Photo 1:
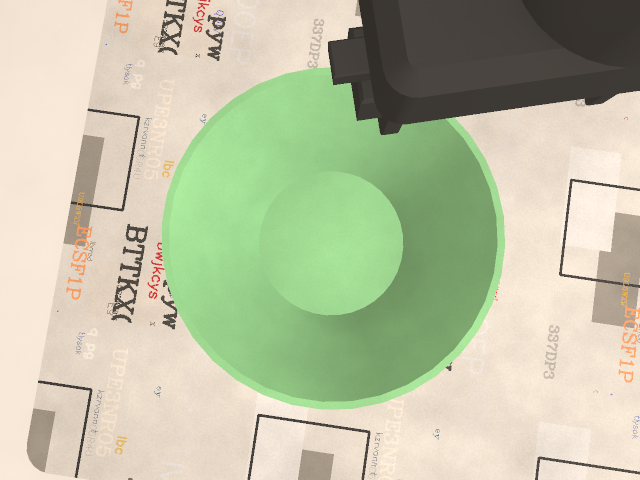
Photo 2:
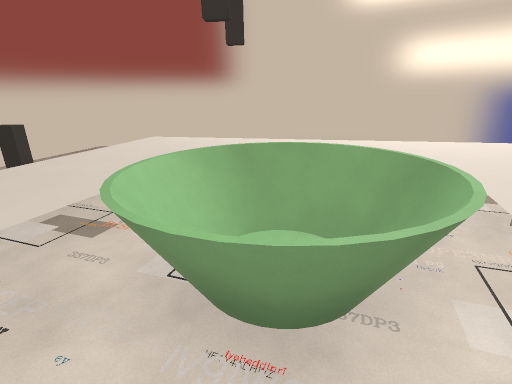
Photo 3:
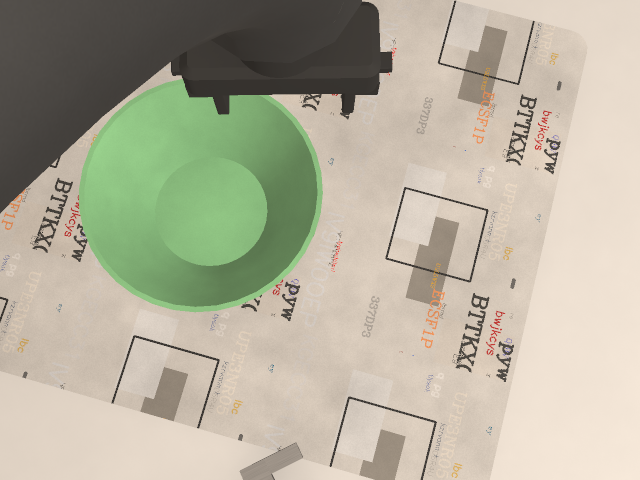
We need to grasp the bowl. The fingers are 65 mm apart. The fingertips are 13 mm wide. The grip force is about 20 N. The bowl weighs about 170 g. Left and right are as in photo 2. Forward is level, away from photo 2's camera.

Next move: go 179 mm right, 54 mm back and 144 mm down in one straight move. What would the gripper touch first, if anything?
The bowl
